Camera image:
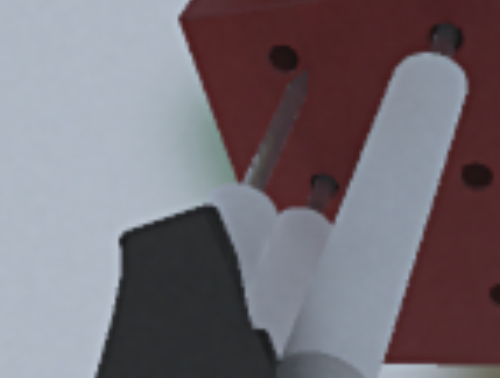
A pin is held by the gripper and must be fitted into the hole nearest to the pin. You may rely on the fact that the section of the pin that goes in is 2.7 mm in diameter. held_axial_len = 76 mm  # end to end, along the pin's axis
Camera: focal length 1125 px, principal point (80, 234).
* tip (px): (305, 71)
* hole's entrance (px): (283, 60)
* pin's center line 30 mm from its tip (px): (236, 225)
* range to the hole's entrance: 14.7 cm
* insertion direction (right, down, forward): [0.40, -0.63, 0.67]
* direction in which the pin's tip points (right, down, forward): [0.38, -0.65, 0.65]
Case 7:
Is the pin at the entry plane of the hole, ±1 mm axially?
yes
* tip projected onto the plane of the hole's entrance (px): (305, 71)
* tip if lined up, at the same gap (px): (283, 60)
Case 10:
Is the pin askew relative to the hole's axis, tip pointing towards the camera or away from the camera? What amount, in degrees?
towards, 1.3°
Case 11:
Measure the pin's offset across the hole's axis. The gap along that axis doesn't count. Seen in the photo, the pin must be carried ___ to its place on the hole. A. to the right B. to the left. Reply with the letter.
B
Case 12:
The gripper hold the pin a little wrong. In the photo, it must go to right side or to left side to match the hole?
Left side
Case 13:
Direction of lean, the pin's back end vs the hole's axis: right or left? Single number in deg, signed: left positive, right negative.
-1.2
